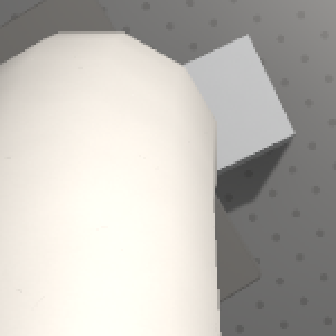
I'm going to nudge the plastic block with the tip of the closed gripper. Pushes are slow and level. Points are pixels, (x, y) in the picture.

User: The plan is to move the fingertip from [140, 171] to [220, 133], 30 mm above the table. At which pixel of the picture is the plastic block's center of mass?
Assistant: [231, 108]

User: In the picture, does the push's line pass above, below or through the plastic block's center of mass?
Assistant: Below it

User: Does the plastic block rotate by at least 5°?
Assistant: Yes.
